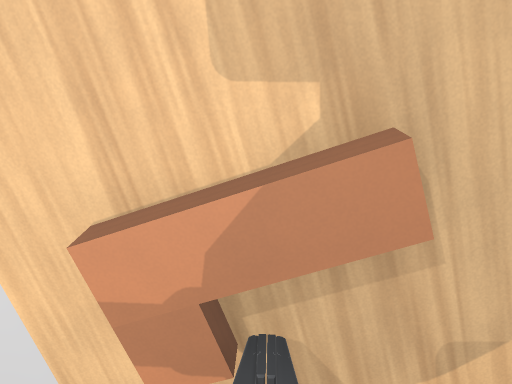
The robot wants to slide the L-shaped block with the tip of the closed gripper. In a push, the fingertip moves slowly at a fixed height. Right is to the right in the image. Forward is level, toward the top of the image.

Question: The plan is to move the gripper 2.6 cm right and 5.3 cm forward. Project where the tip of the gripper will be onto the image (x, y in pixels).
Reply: [384, 160]

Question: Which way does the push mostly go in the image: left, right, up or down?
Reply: up

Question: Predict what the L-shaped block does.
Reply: It slides, and turns counterclockwise by about 25° (seen from above).

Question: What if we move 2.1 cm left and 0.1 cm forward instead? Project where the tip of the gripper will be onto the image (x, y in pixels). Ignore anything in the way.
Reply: [191, 340]
